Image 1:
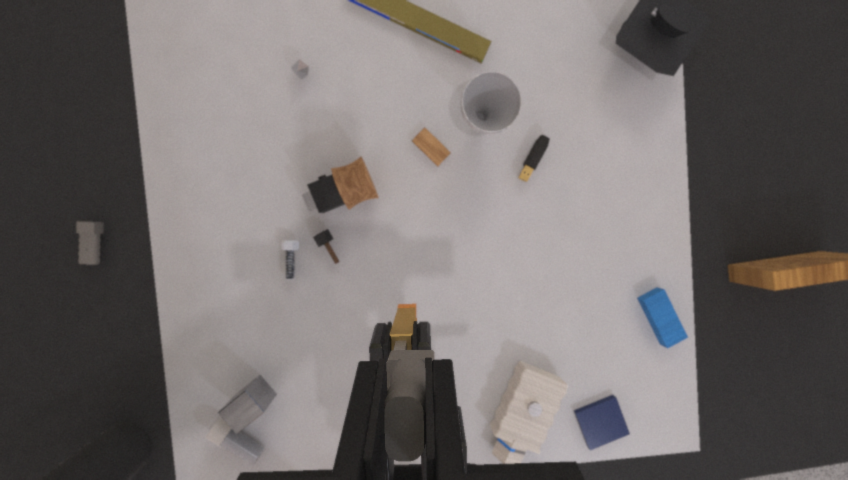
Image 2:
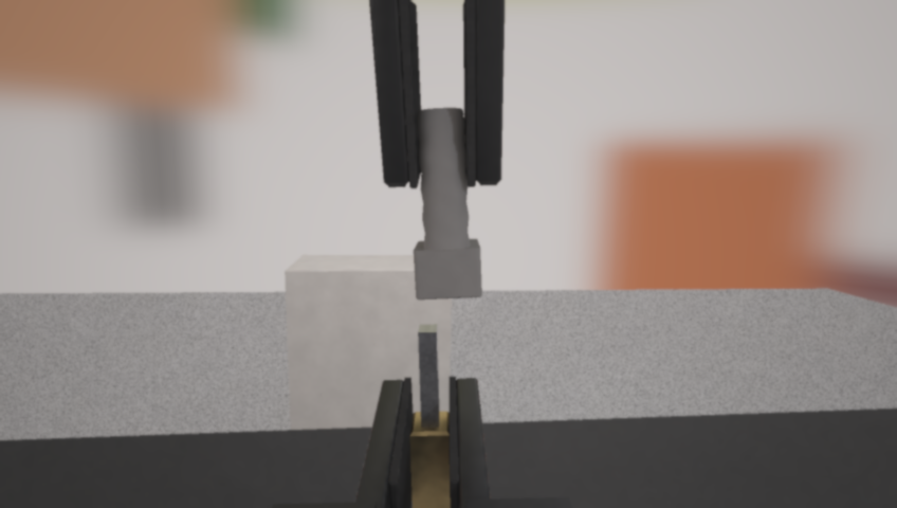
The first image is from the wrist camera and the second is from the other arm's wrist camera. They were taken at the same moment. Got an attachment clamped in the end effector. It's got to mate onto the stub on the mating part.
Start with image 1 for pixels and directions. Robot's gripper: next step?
Shift the attachment 4.5 mm left and 0.8 mm away from the camera. Then push it straight on.
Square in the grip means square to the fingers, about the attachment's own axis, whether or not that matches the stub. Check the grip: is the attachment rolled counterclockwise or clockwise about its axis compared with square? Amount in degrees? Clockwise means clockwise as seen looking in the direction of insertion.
0°
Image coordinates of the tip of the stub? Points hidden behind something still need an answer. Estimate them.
[398, 366]
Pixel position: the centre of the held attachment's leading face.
[412, 374]
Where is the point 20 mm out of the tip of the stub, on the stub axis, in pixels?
[393, 390]
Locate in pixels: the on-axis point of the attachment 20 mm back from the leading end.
[408, 401]
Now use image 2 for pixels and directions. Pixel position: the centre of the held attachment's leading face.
[449, 290]
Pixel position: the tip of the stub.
[427, 328]
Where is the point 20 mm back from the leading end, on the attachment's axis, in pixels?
[444, 190]
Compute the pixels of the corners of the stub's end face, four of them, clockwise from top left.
[419, 324], [437, 324], [436, 332], [417, 332]
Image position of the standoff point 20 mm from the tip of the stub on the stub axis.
[424, 230]
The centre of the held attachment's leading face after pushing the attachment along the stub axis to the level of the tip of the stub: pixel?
[450, 327]
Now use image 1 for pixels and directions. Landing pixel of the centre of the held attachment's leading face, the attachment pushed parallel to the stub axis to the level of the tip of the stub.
[413, 366]
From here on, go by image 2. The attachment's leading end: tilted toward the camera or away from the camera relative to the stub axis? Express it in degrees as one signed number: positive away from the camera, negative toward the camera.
0
